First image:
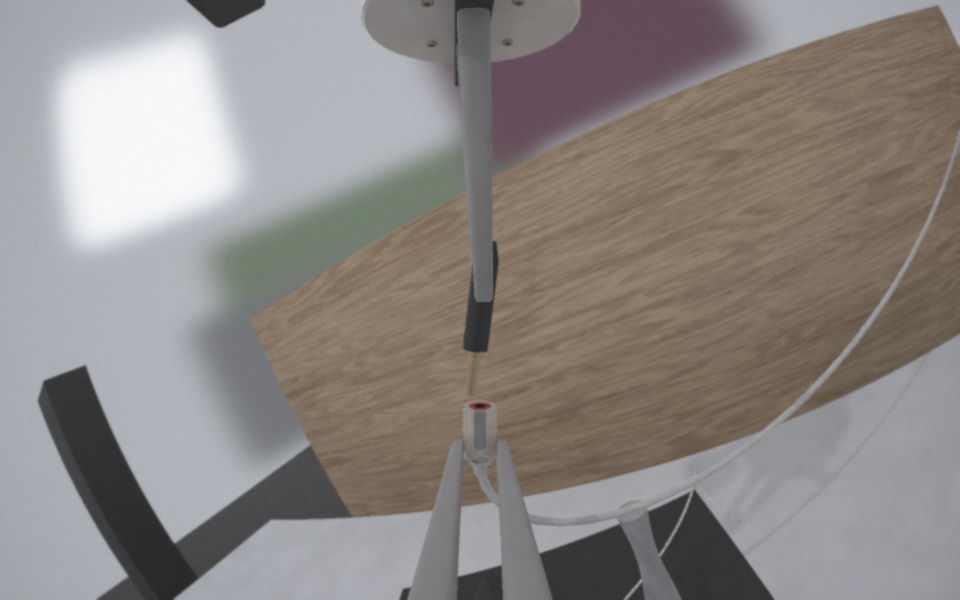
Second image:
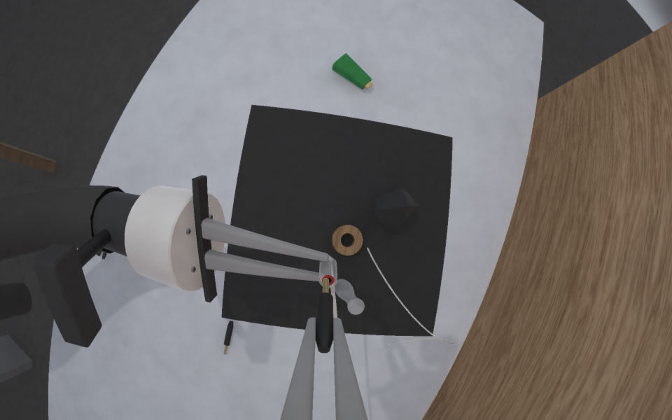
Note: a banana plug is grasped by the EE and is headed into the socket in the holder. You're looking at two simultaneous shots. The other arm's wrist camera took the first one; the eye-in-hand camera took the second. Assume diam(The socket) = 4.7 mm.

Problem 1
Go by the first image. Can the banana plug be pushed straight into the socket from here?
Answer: No. Tilt the banana plug's back end 7° left, pivoting on its leading end. Move the banana plug 0.0040 m right and 0.0017 m away from the camera. Then slide it straight in.
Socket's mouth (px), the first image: (480, 406)
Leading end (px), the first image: (469, 394)
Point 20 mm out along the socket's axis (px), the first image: (480, 356)
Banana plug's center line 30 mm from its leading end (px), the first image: (478, 317)
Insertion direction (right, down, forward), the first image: [0.00, 0.99, 0.12]
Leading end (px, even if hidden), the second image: (325, 279)
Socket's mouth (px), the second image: (328, 280)
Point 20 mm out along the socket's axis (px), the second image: (328, 297)
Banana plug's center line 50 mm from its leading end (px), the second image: (324, 338)
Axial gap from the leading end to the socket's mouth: 0.0053 m
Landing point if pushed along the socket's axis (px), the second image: (325, 275)
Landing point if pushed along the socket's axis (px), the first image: (469, 407)
